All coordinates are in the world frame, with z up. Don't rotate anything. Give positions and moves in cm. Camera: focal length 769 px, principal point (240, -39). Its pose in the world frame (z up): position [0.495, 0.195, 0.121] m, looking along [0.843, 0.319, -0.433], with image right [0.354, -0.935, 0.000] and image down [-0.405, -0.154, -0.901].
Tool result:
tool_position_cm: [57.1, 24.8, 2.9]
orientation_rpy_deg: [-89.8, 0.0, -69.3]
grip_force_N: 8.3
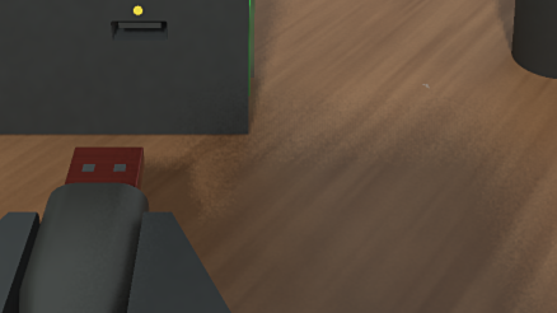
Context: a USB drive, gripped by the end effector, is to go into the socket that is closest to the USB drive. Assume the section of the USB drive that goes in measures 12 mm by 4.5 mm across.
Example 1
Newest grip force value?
8.3 N

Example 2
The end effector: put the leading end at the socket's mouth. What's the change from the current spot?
[4.1, 1.5, 0.0]

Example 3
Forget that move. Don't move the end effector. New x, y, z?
[57.1, 24.8, 2.9]
